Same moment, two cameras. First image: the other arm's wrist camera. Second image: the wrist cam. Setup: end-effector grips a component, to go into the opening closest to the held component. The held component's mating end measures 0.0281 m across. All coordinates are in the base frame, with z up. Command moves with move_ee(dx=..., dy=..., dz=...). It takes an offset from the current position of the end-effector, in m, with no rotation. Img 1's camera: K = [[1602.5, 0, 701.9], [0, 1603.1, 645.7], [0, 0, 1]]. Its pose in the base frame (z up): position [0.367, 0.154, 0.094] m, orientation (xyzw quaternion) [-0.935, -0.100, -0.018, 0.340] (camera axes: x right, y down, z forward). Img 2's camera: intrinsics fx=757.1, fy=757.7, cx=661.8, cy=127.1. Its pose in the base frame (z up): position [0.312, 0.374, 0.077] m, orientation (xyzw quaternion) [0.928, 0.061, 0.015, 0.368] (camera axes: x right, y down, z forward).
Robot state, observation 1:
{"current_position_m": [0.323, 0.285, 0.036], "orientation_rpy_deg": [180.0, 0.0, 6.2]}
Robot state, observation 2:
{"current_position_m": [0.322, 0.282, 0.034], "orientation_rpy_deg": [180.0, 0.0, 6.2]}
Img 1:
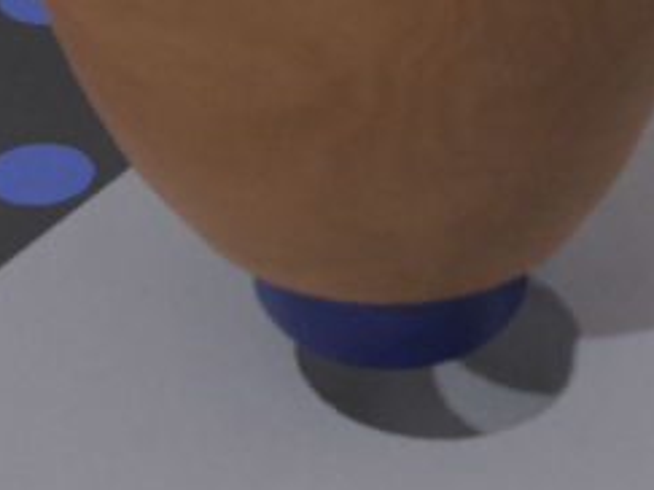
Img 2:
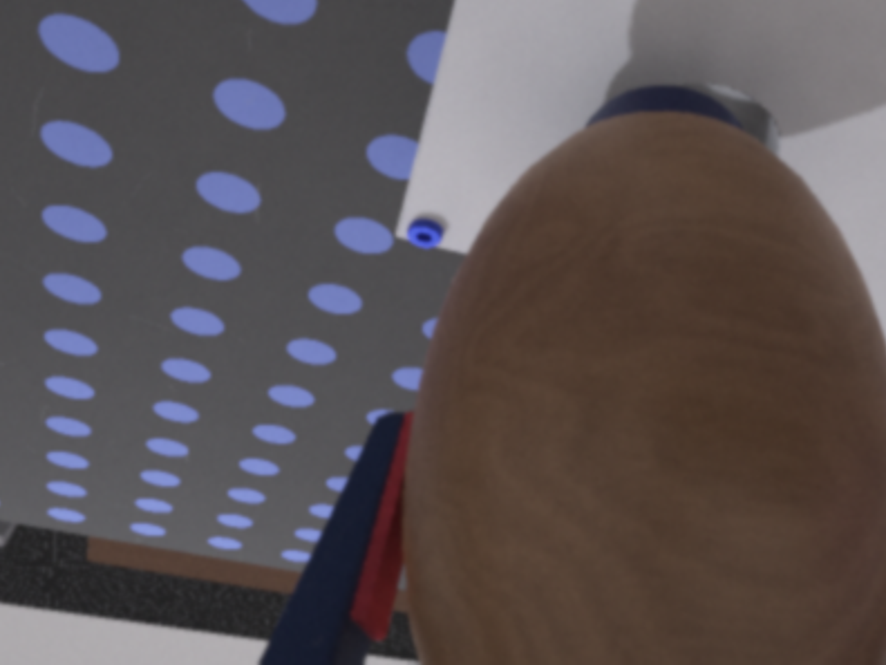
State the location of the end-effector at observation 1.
[0.323, 0.285, 0.036]
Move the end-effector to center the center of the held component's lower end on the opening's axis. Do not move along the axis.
move_ee(dx=0.006, dy=-0.003, dz=0.000)
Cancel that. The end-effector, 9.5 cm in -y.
move_ee(dx=0.000, dy=-0.095, dz=0.000)
